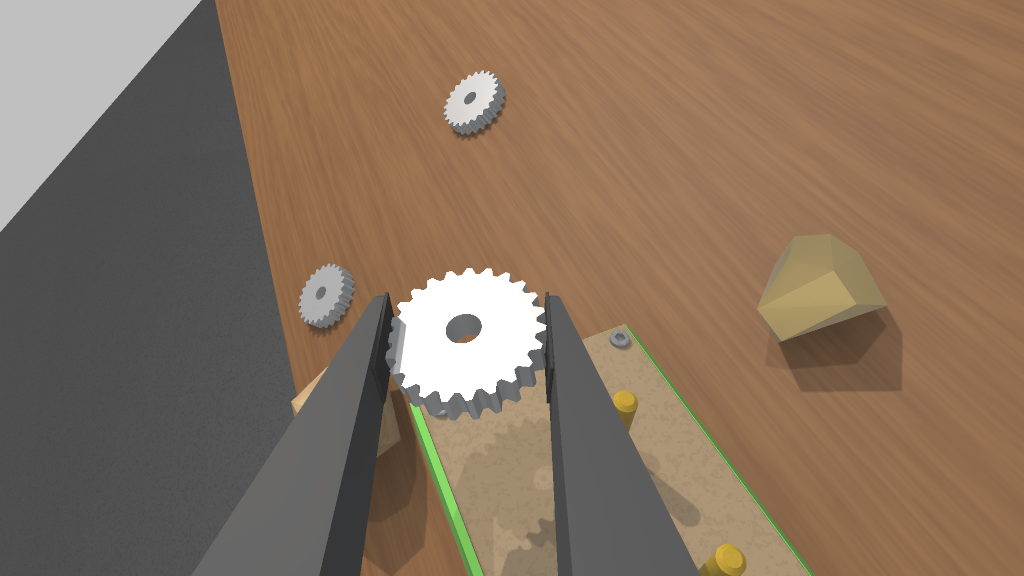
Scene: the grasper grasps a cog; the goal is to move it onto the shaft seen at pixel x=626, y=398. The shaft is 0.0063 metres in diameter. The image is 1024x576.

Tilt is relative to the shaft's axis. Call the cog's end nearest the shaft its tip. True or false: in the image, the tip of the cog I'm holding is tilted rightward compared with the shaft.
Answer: True

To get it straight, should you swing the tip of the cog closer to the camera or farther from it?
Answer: closer

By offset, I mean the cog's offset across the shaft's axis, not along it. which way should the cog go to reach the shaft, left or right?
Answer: right

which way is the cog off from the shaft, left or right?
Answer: left

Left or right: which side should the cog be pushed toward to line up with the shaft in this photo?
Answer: right
